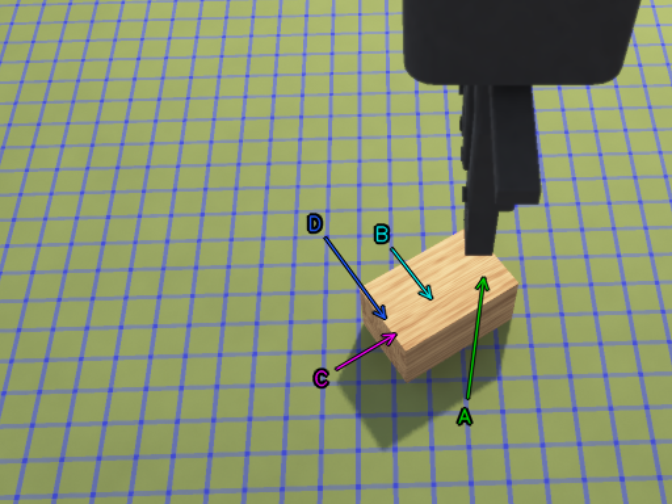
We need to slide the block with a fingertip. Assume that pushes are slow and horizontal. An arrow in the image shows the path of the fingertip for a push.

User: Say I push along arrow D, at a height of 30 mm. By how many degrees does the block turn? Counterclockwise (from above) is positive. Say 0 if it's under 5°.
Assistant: 27
